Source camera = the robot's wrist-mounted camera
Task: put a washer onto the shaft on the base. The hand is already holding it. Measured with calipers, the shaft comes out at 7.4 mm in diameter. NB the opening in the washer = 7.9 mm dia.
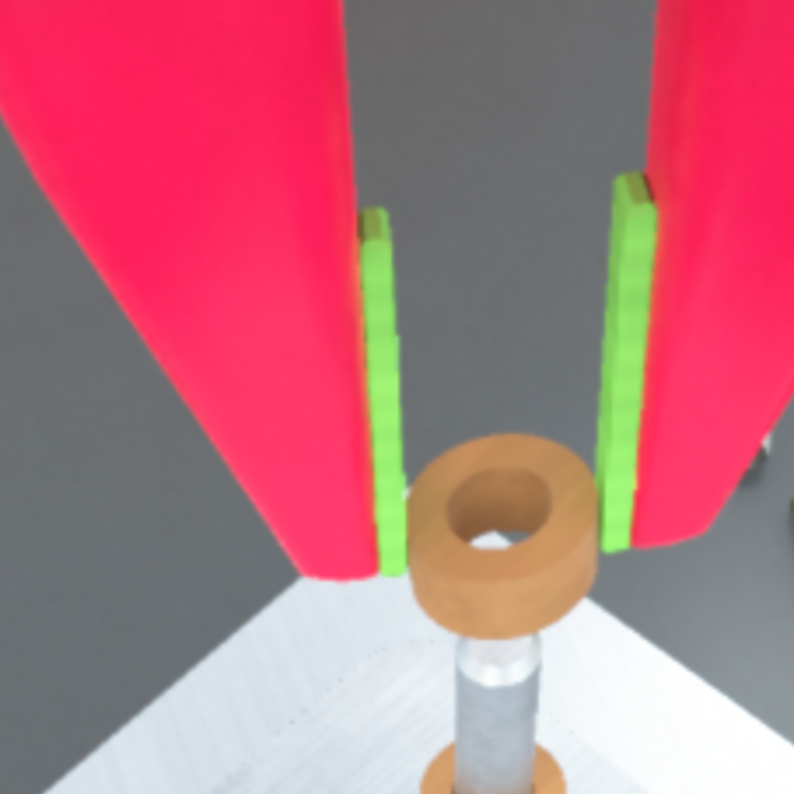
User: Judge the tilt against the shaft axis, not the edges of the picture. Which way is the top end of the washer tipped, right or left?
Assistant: It's tipped left.

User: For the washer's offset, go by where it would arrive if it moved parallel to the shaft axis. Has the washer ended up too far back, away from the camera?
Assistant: No

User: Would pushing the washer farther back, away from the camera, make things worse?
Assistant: No
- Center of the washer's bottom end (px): (502, 570)
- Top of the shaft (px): (498, 641)
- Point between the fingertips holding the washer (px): (500, 547)
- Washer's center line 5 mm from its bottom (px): (499, 521)

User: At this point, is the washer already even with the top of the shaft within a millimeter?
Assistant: No
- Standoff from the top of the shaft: 10 mm
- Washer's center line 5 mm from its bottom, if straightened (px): (504, 523)
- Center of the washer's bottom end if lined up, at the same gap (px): (502, 556)
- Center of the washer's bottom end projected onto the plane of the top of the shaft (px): (499, 654)
